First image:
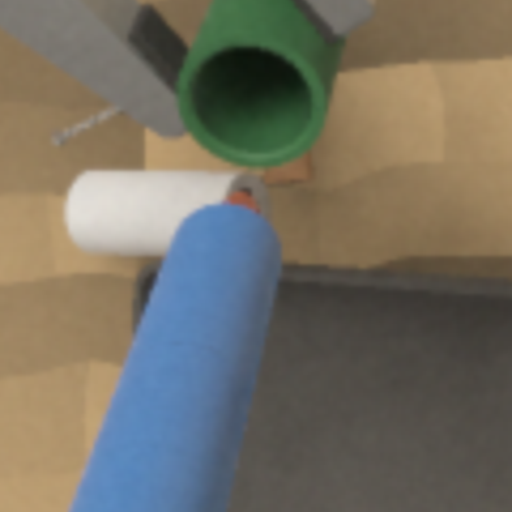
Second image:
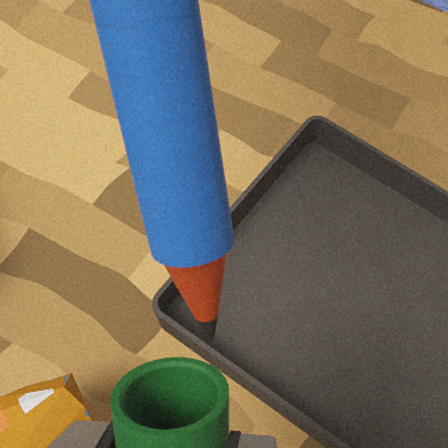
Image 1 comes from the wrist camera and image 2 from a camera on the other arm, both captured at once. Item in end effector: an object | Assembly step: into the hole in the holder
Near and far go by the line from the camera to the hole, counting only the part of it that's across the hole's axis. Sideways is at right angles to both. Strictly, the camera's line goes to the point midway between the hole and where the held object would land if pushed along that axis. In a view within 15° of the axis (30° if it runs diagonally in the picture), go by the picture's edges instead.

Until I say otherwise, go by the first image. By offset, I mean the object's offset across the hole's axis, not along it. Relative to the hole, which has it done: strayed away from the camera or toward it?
away
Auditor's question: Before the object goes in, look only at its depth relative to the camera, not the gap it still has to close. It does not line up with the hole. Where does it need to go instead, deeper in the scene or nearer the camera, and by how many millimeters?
Nearer the camera, 9.6 mm
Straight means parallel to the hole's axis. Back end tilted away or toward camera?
toward
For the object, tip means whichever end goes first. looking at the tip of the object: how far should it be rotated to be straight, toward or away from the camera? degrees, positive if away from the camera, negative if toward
-9°
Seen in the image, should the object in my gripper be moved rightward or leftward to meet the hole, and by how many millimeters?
Leftward, 3.0 mm
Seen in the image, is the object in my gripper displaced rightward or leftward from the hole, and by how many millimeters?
Rightward, 3.0 mm
